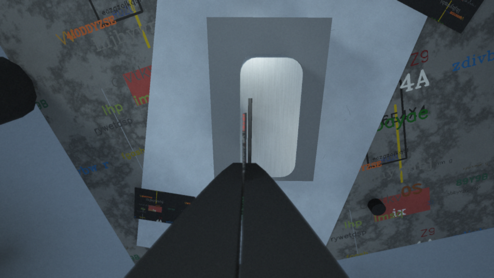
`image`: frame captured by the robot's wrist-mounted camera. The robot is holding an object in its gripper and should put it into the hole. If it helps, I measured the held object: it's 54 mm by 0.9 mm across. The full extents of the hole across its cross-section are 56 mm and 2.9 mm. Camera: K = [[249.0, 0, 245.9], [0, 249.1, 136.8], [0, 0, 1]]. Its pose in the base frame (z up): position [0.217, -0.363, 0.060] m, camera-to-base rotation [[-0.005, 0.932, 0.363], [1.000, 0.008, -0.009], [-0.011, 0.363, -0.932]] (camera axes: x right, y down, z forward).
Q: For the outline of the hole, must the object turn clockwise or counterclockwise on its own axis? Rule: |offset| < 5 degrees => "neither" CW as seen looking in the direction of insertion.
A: neither
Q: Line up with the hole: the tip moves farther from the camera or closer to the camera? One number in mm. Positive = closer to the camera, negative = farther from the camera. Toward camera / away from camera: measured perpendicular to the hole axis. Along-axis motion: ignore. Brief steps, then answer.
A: Tip at (245, 149), hole at (249, 134)
Gap along the axis ≈ 9.0 mm
Pushed straight in, it lands at (246, 144)
Its miss has a component of 10.0 px farther from the camera
Scale that way ≈ 1.22 px/mm
Offset = 10.0 / 1.22 = 8.2 mm
=> 8.2
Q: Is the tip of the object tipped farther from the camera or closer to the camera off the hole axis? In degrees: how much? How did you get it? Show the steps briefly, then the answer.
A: If it were straight, the object would be seen about 24° from end-on
It's seen about 9° from end-on
Its rear end leans 24 - 9 = 15° closer to the camera, so its tip points farther from the camera
=> Farther, 15 degrees
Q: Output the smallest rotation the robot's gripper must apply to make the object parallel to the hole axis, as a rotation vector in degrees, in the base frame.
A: [0, 15, 0]
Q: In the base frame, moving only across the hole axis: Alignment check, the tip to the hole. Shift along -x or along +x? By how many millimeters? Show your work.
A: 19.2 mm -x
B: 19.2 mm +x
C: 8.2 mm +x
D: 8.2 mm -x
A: Move right ≈ 2.7 mm, along [0.01, 1.00, 0.00]
Move farther from the camera ≈ -8.2 mm, along [1.00, -0.01, 0.00]
x: 2.7 × 0.01 + -8.2 × 1.0 = -8.2 mm
=> D
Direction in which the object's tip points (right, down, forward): [0.01, -0.10, 0.99]
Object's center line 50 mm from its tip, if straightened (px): (244, 186)
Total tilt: 15 degrees
